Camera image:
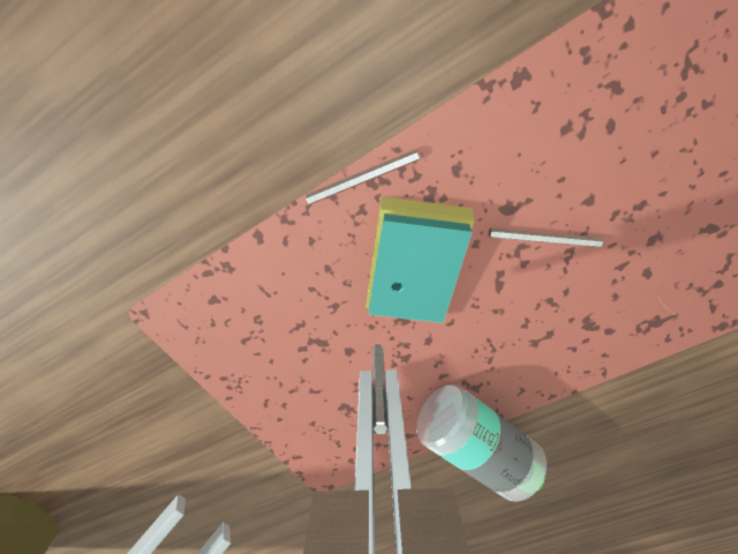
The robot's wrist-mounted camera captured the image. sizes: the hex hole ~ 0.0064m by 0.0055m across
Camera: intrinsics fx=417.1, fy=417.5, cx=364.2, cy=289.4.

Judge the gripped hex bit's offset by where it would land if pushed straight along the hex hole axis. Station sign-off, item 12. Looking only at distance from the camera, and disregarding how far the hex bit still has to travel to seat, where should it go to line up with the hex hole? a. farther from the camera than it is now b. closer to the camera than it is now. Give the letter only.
b

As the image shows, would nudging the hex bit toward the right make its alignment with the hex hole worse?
No

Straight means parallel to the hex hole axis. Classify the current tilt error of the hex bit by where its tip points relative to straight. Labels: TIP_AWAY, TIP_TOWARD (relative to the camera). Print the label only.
TIP_AWAY

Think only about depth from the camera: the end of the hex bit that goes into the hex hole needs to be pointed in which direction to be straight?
Toward the camera

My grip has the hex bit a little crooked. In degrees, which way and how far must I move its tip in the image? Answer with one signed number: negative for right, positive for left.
-2°
